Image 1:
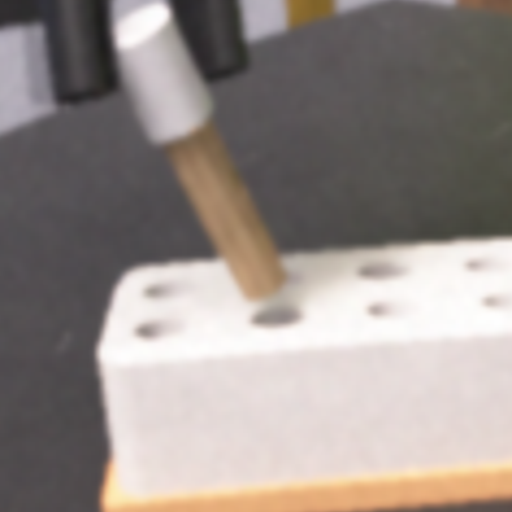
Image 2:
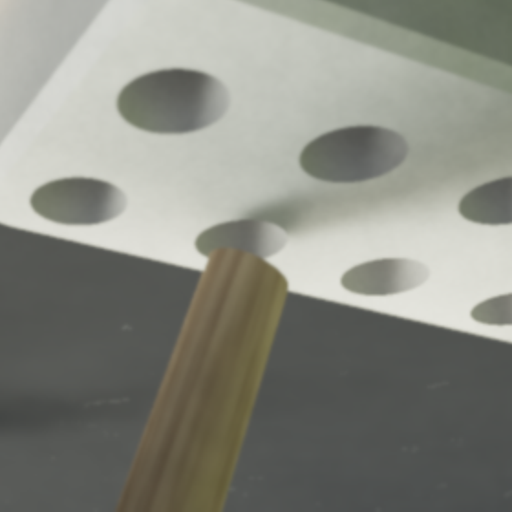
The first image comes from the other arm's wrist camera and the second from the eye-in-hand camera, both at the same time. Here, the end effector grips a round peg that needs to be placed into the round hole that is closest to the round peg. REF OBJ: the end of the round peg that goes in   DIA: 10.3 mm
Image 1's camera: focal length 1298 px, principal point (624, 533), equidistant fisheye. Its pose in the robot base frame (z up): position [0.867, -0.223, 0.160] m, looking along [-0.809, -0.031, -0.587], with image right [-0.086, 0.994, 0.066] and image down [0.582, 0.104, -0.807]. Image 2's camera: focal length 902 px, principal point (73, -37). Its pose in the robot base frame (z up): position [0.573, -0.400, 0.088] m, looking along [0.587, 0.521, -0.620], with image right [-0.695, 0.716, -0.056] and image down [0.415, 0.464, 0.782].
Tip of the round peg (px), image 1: (265, 285)
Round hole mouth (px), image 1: (277, 318)
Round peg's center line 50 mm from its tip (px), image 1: (159, 78)
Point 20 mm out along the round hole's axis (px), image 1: (271, 223)
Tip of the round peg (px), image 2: (248, 271)
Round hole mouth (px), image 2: (240, 242)
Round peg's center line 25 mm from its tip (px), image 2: (179, 476)
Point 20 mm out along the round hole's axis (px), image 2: (260, 401)
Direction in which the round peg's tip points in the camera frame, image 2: [0.41, -0.69, 0.60]
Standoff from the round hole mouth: 6.0 mm
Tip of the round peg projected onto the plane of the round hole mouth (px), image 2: (242, 227)
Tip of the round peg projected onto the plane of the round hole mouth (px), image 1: (267, 313)

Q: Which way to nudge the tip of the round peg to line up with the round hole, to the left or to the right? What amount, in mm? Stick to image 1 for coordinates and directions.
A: Right, 2.0 mm

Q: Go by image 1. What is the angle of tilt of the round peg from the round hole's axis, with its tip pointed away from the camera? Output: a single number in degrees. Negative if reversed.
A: 12.6

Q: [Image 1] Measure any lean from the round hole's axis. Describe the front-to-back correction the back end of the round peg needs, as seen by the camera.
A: Leaning away from the camera

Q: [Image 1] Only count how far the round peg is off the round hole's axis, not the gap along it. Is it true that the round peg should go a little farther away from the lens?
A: No

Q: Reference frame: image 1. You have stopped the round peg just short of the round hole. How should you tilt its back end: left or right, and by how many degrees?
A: Right, 20.5°

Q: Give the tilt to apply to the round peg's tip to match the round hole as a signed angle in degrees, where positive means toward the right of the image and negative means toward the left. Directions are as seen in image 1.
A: -20.5°

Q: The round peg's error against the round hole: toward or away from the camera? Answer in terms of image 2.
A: Toward

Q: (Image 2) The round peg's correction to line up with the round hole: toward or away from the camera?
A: Away
